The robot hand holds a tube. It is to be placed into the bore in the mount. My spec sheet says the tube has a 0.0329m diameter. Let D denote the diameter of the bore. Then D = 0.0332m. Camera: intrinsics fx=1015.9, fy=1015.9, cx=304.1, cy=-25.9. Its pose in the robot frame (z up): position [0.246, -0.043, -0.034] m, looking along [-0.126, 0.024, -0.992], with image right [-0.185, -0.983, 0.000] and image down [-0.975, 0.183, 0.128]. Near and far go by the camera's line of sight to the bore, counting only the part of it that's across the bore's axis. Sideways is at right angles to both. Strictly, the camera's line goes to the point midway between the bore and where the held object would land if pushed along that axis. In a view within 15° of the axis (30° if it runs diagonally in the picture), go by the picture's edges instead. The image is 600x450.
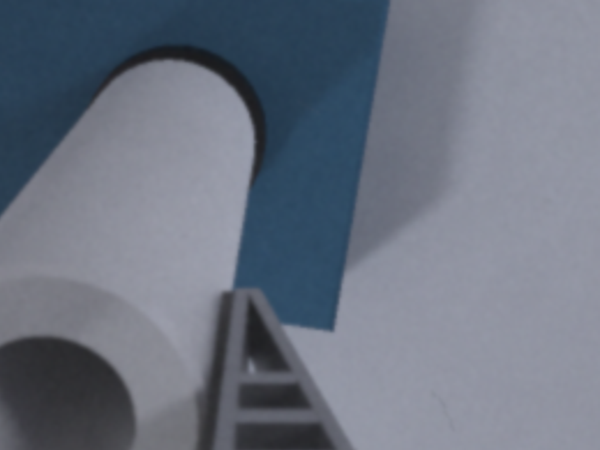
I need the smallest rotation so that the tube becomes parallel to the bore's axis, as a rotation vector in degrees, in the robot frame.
[0, 0, 0]
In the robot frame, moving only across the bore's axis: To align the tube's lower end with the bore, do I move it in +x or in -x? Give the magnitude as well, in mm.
-x, 1.4 mm
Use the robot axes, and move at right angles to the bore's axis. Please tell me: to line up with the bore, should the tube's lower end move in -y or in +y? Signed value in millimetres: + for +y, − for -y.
+0.4
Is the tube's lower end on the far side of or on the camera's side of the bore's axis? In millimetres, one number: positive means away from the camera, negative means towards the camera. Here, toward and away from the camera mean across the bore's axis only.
-1.3
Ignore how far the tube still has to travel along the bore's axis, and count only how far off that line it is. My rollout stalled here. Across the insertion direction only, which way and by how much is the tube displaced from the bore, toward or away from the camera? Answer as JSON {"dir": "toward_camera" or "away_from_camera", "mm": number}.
{"dir": "toward_camera", "mm": 1.3}
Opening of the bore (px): [173, 140]
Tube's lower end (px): [170, 143]
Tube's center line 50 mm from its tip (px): [125, 243]
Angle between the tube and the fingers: 10.6°
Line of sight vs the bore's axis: 18.1°
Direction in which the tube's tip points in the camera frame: [0.00, -0.13, 0.99]
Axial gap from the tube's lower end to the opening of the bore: 6.6 mm
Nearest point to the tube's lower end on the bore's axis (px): [169, 149]
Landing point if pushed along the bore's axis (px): [174, 133]
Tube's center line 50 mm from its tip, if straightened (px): [125, 243]
